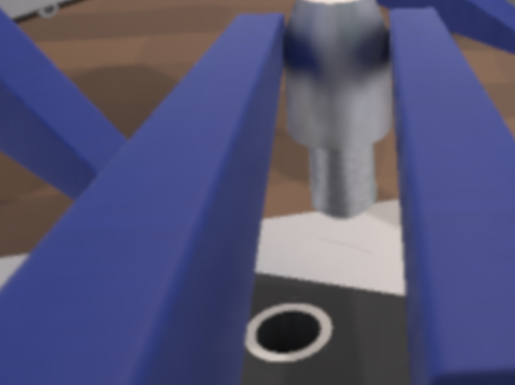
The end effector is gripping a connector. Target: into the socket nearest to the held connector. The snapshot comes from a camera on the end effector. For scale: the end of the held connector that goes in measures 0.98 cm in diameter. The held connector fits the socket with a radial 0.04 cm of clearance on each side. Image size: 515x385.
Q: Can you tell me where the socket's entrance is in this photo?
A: (288, 331)

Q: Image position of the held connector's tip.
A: (343, 207)

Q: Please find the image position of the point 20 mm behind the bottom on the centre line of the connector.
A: (338, 87)

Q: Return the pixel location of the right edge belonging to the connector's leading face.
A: (366, 205)

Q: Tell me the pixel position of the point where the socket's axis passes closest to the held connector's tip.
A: (278, 213)

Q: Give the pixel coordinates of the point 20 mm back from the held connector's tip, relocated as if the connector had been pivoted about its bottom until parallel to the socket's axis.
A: (337, 87)

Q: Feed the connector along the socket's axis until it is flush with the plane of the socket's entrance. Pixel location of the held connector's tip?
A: (350, 324)
